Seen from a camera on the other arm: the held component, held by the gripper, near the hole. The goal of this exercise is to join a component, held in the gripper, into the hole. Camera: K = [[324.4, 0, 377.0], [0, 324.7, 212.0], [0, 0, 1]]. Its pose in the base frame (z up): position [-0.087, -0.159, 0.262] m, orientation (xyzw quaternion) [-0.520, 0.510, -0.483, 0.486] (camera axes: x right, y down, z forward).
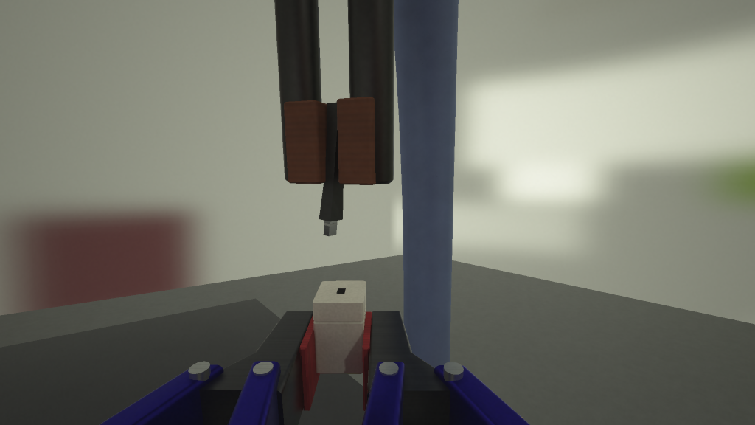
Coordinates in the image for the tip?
(329, 234)
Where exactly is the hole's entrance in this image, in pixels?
(341, 291)
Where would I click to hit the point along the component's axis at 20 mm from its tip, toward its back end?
(334, 169)
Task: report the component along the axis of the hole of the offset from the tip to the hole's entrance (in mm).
19
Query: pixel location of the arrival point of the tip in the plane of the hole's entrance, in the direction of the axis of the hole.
(331, 293)
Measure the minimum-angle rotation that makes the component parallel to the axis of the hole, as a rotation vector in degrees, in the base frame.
[-6, -2, -1]
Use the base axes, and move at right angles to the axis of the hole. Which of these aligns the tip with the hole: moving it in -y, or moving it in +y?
-y
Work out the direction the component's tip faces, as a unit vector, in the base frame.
[0.09, 0.09, -0.99]
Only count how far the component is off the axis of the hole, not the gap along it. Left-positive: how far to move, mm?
-3 mm
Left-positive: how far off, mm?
3 mm
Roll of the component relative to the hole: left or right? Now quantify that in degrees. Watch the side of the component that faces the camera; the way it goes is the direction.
Hard to tell from this view: probably between 49° left and 11° left. I'd look again from closer, or from another side.
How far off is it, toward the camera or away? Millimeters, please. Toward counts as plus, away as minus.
+1 mm
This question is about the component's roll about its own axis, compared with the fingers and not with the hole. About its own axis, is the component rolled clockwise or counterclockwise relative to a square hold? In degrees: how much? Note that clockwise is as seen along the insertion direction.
Hard to tell from this view: somewhere between 40° clockwise and 2° clockwise. A closer look or another angle would help.
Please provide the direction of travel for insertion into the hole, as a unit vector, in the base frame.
[0.12, -0.01, -0.99]
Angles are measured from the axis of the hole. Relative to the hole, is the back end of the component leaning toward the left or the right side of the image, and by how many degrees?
Toward the right side, 6 degrees
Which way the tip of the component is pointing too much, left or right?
It points too much to the left.
